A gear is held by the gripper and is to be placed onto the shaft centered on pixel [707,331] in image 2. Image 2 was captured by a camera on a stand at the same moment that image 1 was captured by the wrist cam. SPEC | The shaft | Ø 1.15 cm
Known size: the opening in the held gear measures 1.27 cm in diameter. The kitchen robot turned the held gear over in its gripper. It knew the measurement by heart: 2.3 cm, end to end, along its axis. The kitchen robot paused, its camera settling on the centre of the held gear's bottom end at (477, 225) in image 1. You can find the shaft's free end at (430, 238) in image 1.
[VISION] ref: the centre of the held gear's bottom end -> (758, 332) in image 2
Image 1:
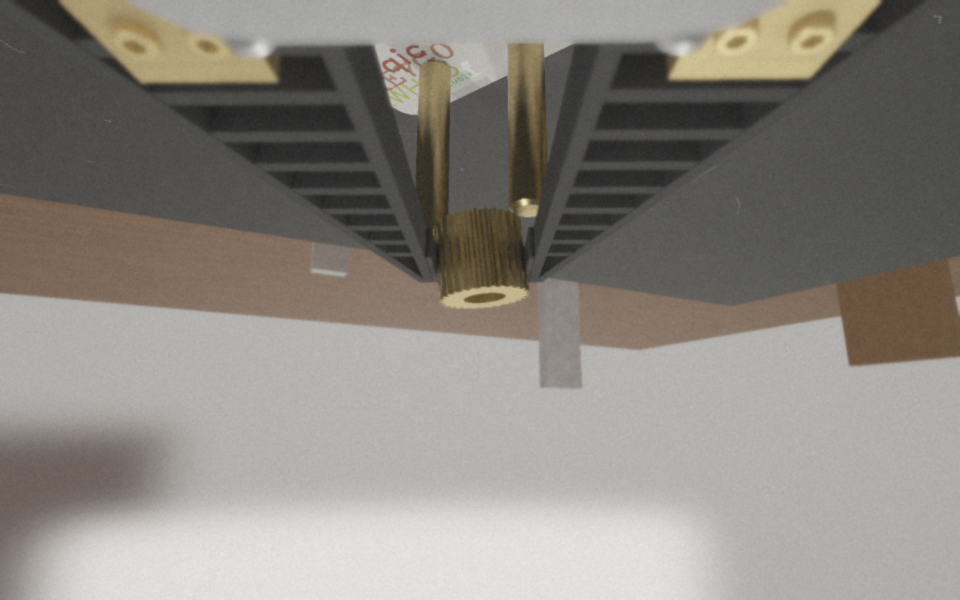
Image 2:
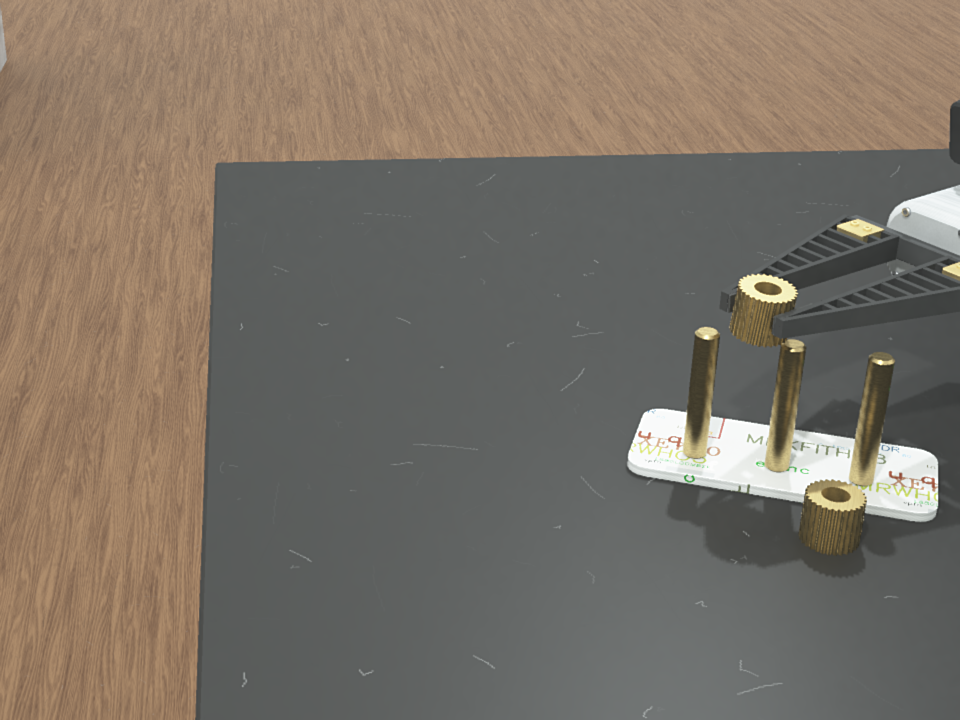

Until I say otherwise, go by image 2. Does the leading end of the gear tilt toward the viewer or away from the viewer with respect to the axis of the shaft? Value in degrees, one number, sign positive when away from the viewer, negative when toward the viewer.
4
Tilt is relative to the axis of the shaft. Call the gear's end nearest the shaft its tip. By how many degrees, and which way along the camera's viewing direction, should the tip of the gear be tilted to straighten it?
4° toward the camera
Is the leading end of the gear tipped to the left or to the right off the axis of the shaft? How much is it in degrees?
4° left
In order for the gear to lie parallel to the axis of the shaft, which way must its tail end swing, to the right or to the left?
Left
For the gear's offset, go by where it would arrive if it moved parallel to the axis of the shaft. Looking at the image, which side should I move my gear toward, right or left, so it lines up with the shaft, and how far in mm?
Left, 22.7 mm
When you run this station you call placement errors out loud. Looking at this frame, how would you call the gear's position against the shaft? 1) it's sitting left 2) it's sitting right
2
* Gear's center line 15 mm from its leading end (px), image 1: (482, 272)
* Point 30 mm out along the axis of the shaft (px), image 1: (428, 326)
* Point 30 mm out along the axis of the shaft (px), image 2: (714, 271)
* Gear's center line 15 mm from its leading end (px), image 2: (764, 303)
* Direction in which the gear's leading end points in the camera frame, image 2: [-0.09, 0.85, 0.52]
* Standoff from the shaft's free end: 1.5 mm
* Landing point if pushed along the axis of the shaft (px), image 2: (758, 335)
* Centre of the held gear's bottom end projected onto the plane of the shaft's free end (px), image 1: (477, 220)
